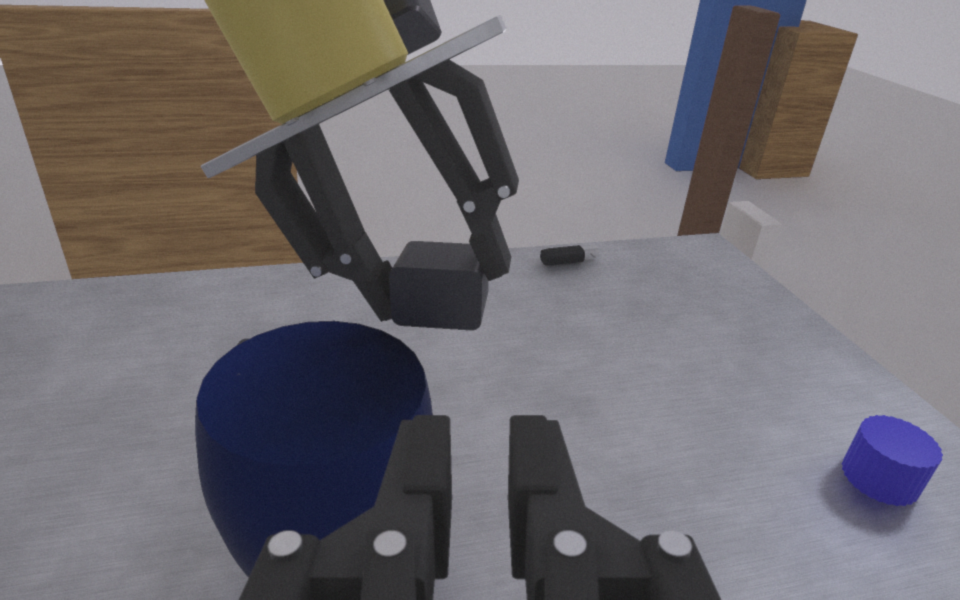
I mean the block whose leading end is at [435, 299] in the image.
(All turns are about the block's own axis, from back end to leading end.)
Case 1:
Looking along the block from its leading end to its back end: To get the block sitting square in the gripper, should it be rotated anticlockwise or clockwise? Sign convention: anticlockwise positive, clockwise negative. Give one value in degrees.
26
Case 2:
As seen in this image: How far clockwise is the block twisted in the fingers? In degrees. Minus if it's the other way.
26
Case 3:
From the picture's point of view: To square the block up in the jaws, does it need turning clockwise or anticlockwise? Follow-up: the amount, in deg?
Anticlockwise, 26°
